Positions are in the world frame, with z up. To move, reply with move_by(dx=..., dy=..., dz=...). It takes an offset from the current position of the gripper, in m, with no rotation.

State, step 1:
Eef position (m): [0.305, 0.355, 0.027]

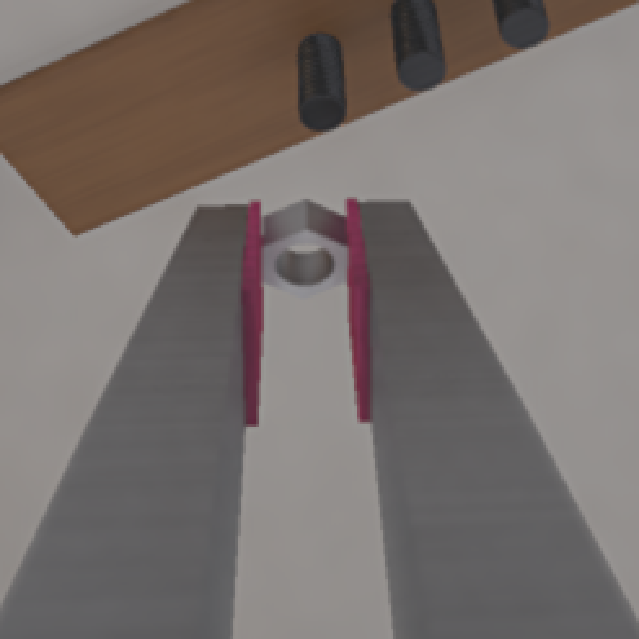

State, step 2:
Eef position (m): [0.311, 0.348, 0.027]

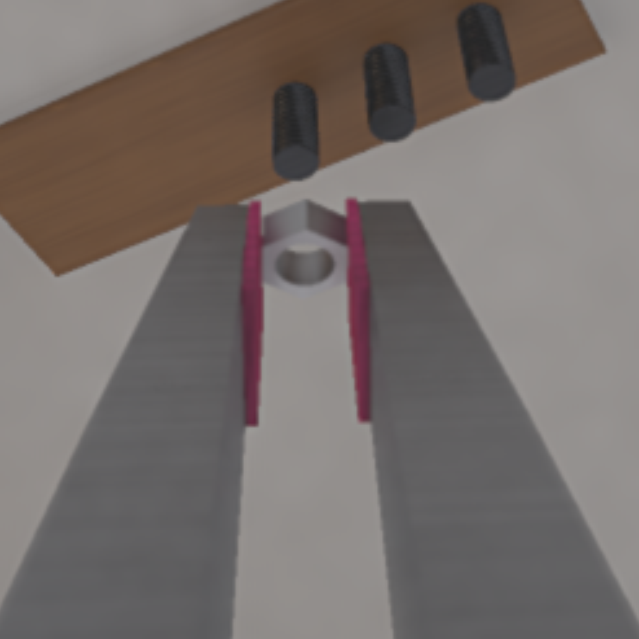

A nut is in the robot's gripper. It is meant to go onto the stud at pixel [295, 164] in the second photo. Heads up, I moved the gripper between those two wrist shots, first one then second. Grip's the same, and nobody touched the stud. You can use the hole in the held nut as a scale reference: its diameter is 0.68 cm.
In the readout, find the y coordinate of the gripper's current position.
0.348 m
